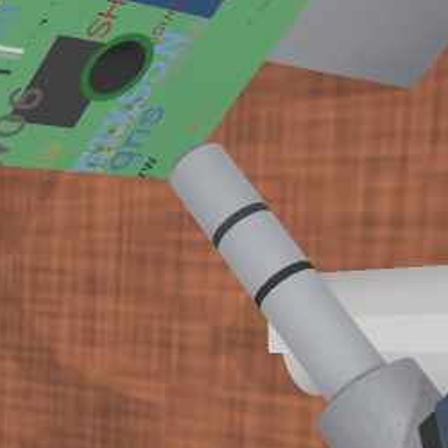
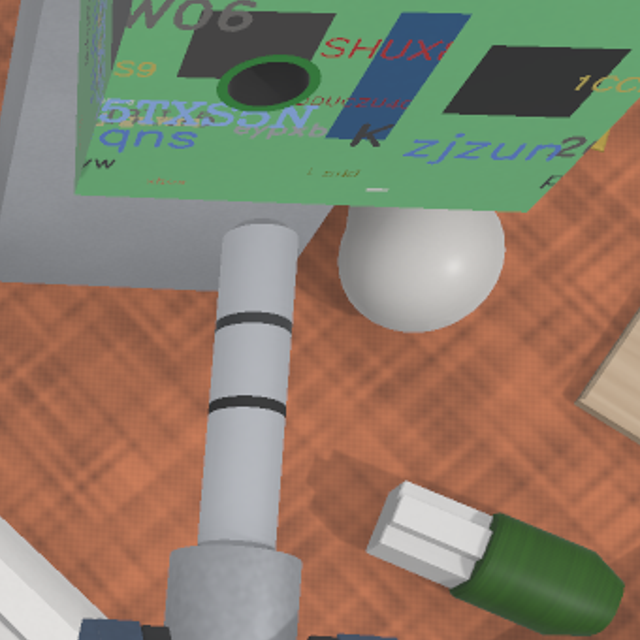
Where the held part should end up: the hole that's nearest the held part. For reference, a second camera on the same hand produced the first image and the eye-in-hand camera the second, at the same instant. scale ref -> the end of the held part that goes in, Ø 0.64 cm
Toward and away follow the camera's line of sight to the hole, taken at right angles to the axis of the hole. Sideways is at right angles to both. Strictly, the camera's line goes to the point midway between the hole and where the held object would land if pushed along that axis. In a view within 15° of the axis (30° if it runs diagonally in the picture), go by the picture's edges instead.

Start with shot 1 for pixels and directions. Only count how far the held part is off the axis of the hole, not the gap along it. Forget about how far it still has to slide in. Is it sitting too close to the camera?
No
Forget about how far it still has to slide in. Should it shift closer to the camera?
Yes
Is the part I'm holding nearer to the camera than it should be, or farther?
It's farther than it should be.
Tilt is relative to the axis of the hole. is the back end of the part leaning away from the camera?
yes
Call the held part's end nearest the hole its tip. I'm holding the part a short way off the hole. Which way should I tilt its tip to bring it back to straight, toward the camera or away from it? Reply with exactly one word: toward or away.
away
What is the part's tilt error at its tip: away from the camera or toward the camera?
The tip is off by 4° toward the camera.
